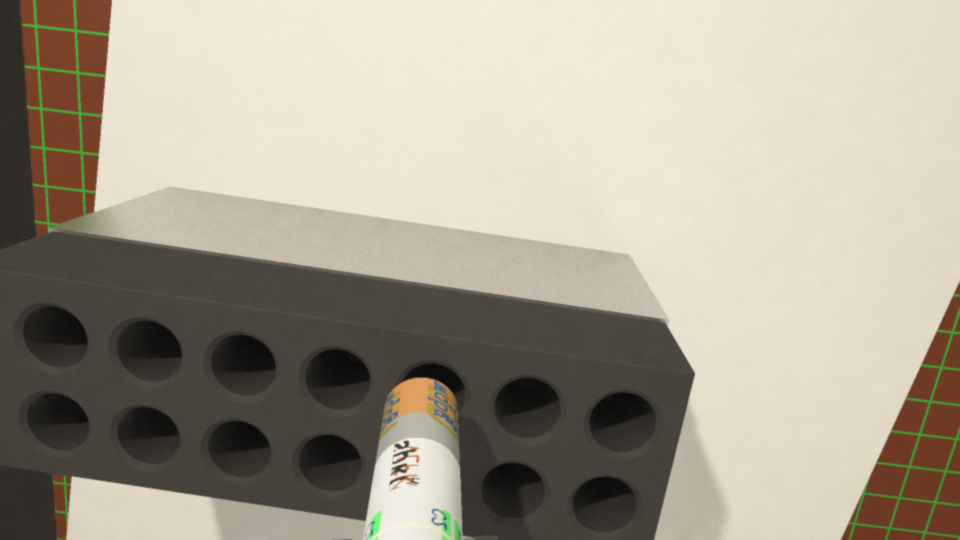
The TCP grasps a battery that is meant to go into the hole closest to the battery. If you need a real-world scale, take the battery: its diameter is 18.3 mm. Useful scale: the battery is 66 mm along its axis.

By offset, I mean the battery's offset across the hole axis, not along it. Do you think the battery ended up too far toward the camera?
Yes
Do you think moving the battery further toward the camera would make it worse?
Yes
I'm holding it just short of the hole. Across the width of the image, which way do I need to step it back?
To the right.
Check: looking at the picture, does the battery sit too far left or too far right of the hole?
Too far left
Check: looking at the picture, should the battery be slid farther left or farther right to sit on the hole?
Farther right
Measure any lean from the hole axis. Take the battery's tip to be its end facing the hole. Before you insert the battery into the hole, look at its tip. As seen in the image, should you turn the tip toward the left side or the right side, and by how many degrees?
The right side, 6 degrees
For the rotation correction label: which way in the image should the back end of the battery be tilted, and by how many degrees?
Left, 6°
